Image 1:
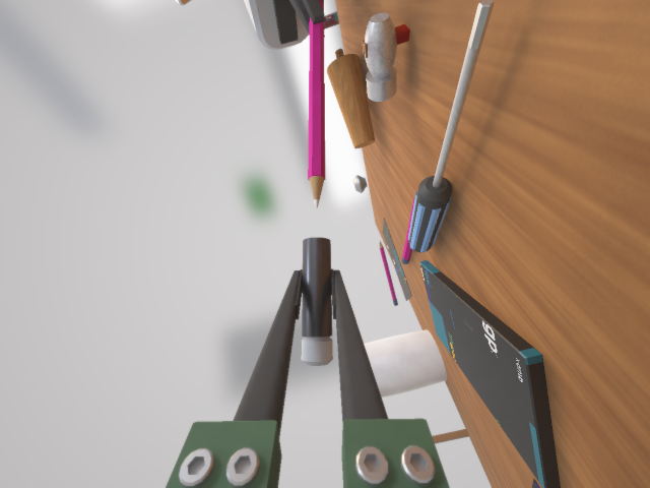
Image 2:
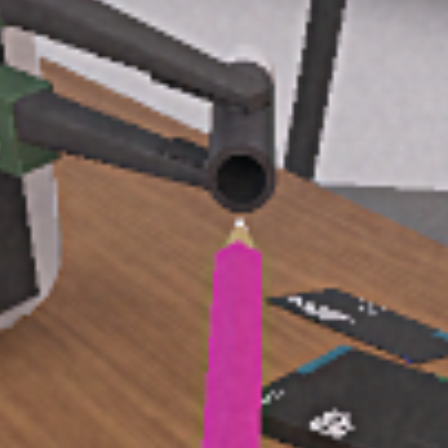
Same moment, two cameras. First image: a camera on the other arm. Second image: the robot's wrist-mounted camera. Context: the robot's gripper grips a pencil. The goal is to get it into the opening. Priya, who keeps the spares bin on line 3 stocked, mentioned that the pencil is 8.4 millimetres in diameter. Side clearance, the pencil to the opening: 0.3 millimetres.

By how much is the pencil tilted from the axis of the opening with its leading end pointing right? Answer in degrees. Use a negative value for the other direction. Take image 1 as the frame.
0
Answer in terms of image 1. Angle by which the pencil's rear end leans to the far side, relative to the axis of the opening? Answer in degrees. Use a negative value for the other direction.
0
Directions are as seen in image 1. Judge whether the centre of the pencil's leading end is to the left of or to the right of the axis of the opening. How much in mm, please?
0 mm
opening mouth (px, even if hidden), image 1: [316, 241]
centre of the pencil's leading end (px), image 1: [316, 207]
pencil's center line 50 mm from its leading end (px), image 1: [316, 116]
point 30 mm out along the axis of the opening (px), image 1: [316, 180]
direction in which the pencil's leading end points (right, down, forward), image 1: [0.01, 0.97, -0.25]
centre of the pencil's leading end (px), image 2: [240, 222]
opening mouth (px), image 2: [241, 179]
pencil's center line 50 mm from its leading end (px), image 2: [233, 396]
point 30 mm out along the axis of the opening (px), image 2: [238, 263]
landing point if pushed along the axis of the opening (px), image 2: [241, 179]
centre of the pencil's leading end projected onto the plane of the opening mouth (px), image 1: [316, 241]
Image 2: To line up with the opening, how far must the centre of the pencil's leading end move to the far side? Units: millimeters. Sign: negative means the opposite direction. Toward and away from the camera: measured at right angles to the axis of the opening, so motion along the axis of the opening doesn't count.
0
